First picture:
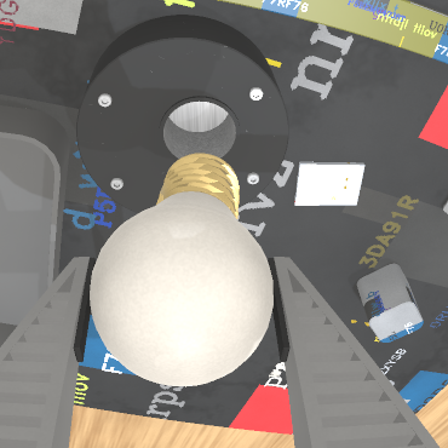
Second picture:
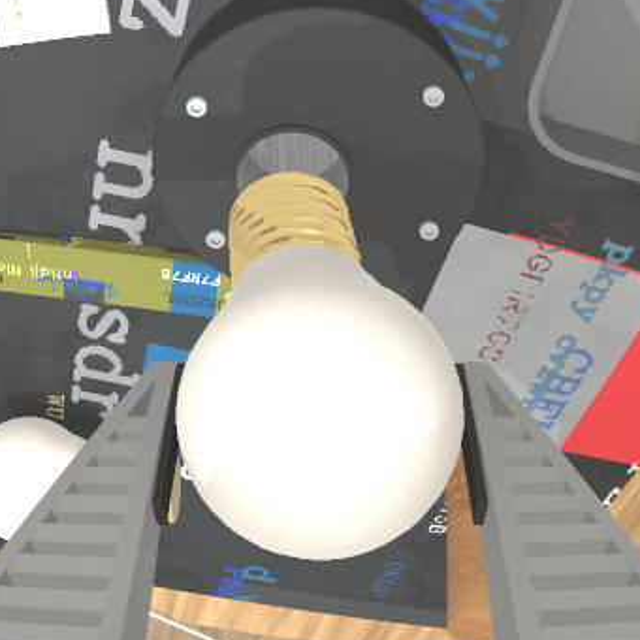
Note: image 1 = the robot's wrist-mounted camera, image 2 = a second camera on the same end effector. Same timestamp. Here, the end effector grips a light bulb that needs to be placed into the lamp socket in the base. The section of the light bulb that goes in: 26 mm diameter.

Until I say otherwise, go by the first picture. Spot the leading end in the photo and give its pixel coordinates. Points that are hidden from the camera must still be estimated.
(202, 184)
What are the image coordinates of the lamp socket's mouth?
(199, 133)
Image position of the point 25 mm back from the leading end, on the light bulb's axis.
(194, 226)
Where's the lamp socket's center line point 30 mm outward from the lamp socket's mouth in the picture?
(202, 177)
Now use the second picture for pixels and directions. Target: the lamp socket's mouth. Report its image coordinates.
(292, 182)
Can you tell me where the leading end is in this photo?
(287, 219)
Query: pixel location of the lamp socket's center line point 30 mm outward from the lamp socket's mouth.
(288, 250)
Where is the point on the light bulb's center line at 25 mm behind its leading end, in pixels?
(300, 295)
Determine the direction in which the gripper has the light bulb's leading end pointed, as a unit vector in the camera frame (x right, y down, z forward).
[-0.12, -0.74, 0.66]
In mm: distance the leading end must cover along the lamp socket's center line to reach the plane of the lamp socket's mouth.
26.2 mm
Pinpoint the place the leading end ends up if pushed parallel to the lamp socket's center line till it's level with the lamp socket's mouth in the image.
(291, 162)
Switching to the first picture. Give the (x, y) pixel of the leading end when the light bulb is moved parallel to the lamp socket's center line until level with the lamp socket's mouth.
(199, 146)
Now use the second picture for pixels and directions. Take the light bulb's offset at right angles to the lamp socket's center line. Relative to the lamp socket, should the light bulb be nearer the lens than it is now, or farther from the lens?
Farther
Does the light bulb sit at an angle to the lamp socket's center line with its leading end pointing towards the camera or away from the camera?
towards
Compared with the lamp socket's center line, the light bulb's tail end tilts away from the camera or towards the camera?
away
